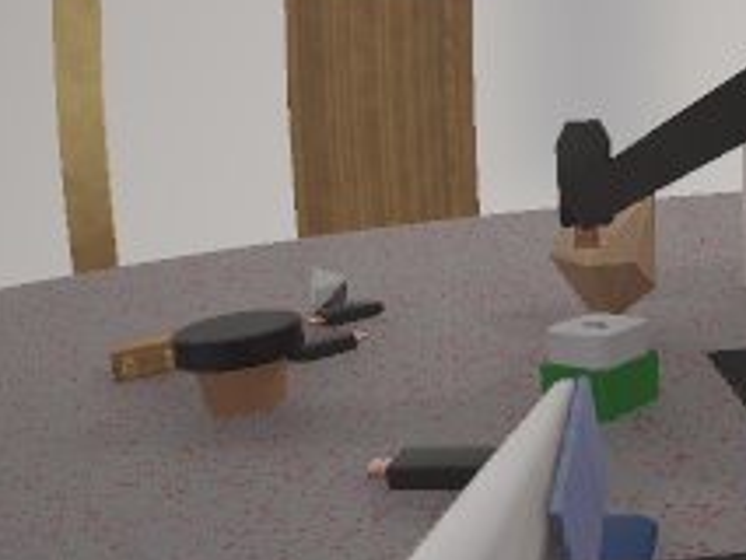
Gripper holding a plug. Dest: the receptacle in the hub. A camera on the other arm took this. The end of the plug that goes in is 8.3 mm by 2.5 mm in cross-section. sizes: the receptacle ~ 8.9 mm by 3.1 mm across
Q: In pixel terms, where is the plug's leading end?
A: x=588, y=248

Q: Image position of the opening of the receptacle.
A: x=595, y=324

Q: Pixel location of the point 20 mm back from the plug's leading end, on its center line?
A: x=585, y=179

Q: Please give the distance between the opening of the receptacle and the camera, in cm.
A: 29.9 cm

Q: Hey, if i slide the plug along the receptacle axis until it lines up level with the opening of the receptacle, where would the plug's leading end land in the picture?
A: x=592, y=324

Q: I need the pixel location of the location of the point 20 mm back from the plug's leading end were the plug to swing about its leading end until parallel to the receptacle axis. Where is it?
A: x=585, y=179

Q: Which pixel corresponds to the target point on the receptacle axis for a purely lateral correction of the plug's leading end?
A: x=592, y=248

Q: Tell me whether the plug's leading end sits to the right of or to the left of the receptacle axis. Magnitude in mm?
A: Left, 1 mm

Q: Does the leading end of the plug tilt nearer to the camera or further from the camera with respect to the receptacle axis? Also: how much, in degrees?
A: Hard to tell from this view: probably between 5° nearer and 24° further. A closer look or another angle would help.

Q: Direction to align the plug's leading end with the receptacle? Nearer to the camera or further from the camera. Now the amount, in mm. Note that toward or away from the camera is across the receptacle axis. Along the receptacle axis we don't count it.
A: Can't tell exactly from this view: probably between 17 mm nearer and 2 mm further. A closer look or another angle would help.

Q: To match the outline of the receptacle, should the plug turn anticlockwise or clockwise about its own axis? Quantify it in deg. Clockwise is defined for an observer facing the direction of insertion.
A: Can't tell exactly from this view: somewhere between 58° clockwise and 1° clockwise. A closer look or another angle would help.

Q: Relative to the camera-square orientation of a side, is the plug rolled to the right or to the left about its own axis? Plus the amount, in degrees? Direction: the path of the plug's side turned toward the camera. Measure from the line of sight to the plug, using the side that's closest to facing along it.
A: Unclear from this view: somewhere between 60° left and 3° left. A closer look or another angle would help.

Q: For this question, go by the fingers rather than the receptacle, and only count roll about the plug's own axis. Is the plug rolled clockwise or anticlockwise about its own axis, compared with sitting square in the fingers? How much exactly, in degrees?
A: Can't tell exactly from this view: probably between 18° clockwise and 40° anticlockwise. I'd look again from closer, or from another side.

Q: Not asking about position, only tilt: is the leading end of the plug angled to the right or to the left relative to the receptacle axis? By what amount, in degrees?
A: Right, 1°
